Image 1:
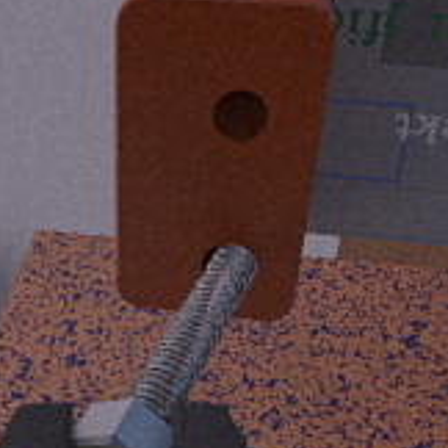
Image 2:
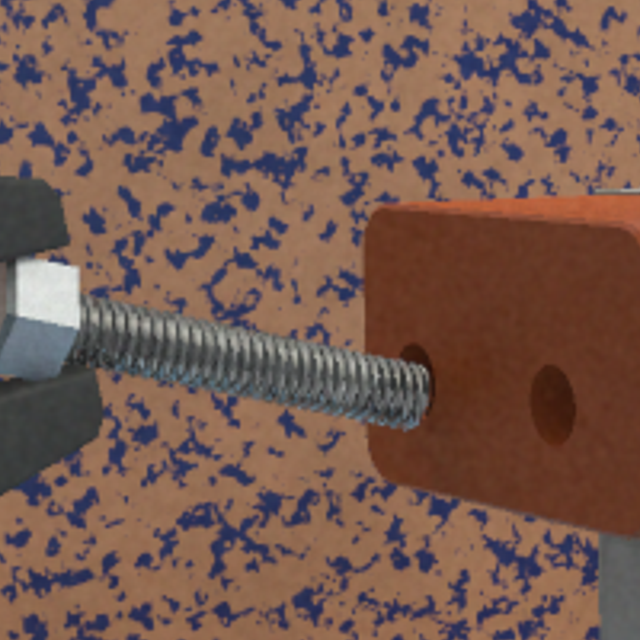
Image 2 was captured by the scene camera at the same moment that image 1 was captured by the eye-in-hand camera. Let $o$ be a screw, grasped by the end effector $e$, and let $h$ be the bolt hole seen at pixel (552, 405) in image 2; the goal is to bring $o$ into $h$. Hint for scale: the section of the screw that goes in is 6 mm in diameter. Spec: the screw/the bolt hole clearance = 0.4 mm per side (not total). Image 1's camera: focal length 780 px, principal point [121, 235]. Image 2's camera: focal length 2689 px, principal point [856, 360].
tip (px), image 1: [235, 262]
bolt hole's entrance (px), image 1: [240, 116]
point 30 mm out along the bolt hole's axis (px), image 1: [225, 254]
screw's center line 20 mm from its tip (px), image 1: [182, 352]
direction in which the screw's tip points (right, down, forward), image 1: [0.41, -0.49, 0.77]
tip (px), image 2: [414, 397]
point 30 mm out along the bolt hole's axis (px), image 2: [214, 437]
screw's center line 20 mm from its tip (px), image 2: [209, 355]
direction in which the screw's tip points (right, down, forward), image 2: [0.75, 0.18, 0.64]
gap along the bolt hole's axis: 0.8 mm
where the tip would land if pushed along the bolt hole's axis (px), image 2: [423, 396]
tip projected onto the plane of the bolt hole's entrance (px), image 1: [235, 258]

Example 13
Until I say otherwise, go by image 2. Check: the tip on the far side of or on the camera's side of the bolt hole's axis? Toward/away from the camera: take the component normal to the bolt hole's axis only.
far side

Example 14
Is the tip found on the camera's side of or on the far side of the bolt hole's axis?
far side

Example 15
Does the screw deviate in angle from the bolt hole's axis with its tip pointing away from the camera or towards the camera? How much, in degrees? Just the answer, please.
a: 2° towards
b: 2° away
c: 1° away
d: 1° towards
b
